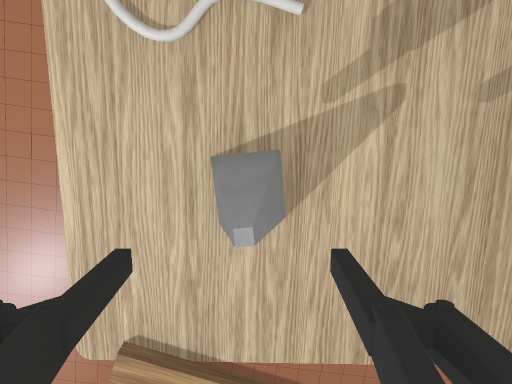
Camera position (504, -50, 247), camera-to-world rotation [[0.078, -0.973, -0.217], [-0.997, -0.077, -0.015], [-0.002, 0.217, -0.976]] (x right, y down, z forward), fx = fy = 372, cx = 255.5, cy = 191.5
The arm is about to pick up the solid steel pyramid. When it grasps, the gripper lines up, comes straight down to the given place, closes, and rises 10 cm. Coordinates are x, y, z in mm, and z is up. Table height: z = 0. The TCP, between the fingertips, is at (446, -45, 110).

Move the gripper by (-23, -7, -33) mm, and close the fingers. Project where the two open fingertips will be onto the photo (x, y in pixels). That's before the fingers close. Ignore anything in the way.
(167, 279) and (325, 279)

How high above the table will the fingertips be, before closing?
77 mm

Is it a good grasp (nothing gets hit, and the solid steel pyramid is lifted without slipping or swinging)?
No

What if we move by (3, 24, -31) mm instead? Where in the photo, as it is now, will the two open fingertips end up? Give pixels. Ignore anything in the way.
(103, 225) and (268, 225)

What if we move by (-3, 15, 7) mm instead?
(85, 273) and (293, 273)

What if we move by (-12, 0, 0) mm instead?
(131, 288) and (327, 288)

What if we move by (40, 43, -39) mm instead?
(68, 141) and (234, 141)

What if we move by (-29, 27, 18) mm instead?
(39, 350) and (256, 350)

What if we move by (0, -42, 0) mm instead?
(237, 268) and (435, 268)

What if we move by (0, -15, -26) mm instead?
(183, 240) and (353, 240)

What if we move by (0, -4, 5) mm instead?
(136, 266) and (342, 266)
